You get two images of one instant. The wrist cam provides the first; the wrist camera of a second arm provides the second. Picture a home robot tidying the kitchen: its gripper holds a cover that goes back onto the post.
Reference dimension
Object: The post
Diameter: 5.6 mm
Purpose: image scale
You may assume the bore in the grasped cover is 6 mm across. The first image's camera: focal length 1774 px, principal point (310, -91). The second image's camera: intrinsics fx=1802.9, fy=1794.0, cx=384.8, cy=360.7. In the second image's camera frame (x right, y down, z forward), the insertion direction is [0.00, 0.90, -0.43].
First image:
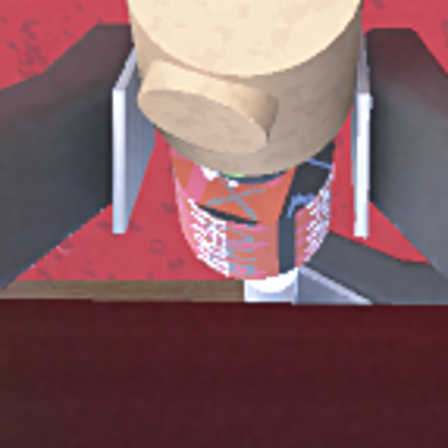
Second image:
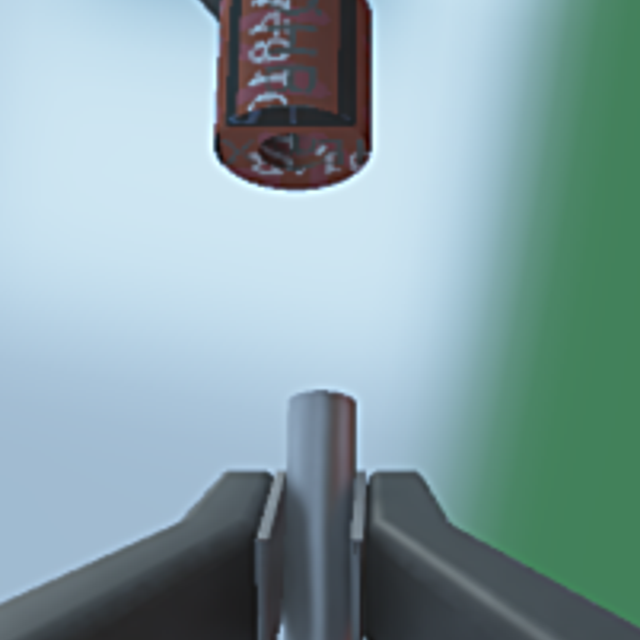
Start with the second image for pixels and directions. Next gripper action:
Shift the cover 2.9 mm to the right. Then slide it straight on.
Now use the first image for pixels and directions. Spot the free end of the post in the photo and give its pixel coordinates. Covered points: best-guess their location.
(270, 265)
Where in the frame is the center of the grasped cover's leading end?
(255, 208)
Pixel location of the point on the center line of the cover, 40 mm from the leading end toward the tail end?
(246, 8)
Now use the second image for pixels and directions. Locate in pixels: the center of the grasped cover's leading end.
(292, 152)
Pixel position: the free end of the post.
(322, 404)
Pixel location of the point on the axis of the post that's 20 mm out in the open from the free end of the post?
(325, 189)
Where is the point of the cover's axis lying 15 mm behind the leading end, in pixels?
(296, 9)
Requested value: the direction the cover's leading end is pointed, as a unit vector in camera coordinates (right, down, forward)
[0.00, 0.90, -0.43]
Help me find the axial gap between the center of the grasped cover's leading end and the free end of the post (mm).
23.9 mm
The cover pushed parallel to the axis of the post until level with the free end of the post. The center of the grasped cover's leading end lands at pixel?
(286, 405)
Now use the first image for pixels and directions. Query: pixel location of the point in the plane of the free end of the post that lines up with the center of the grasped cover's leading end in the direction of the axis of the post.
(259, 291)
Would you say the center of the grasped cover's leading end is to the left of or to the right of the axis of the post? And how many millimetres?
Left, 1.2 mm
